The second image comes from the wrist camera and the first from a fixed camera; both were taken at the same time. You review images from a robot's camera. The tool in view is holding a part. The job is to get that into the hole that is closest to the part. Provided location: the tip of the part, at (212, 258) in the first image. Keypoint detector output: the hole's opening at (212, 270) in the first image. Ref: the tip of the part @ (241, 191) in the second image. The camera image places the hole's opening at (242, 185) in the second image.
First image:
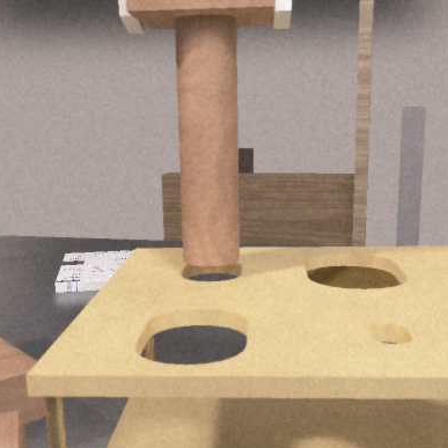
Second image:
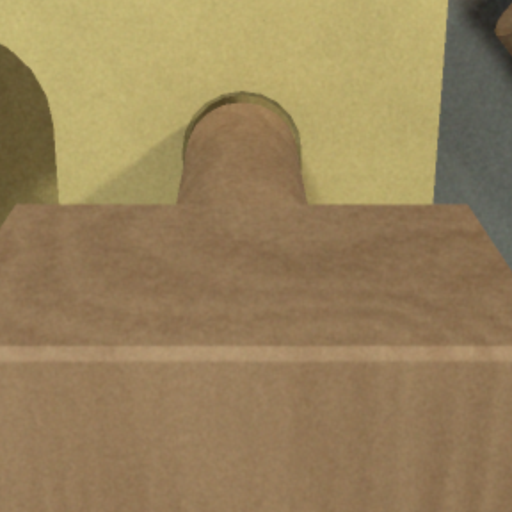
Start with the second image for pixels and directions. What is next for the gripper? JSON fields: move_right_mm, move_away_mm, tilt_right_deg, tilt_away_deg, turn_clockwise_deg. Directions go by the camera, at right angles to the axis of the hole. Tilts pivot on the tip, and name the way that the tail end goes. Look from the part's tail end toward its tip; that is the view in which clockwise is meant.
{"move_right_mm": 0.0, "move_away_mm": 0.0, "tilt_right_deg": 0, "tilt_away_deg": 0, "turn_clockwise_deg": 0}
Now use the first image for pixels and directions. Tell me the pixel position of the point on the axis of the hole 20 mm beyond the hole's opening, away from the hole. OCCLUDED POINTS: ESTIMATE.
(211, 226)
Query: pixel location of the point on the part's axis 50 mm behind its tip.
(209, 147)
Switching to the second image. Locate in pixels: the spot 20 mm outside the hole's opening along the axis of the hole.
(241, 211)
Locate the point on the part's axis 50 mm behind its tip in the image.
(241, 268)
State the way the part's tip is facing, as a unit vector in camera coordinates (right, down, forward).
[0.00, -0.40, 0.92]
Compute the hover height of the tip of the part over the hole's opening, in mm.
5 mm
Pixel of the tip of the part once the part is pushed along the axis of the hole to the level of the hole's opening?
(241, 185)
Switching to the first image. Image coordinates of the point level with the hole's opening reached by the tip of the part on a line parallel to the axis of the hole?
(212, 270)
